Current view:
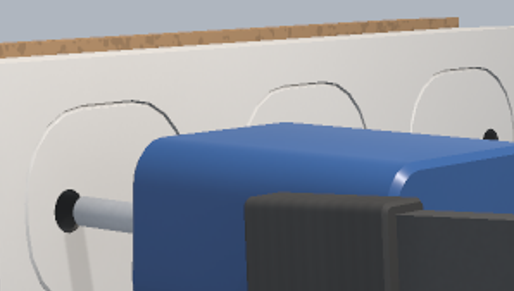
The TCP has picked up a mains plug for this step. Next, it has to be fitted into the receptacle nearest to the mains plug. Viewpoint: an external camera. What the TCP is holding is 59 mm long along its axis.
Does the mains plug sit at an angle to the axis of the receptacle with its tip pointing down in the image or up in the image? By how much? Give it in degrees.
3.7° up
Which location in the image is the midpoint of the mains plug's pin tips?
[123, 204]
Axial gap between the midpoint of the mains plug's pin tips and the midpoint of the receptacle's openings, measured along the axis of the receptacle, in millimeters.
1.9 mm
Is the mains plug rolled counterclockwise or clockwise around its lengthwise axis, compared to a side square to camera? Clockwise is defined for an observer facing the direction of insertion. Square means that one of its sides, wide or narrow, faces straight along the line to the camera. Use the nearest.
Counterclockwise
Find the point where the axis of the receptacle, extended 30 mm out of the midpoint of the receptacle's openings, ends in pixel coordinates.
[277, 212]
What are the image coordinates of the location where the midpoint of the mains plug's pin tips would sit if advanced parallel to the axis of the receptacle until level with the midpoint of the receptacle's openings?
[113, 203]
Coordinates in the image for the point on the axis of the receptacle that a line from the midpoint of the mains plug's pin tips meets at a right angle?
[121, 204]
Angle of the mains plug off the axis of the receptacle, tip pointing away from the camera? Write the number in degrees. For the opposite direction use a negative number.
-0.8
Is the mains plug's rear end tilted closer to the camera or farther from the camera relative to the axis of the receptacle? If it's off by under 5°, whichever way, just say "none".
none
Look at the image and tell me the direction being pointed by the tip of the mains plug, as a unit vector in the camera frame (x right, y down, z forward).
[-0.74, -0.04, 0.68]
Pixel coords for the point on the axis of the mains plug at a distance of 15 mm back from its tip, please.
[204, 214]
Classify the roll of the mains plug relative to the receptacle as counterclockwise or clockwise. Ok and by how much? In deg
0.0°
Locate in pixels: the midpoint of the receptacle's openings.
[112, 204]
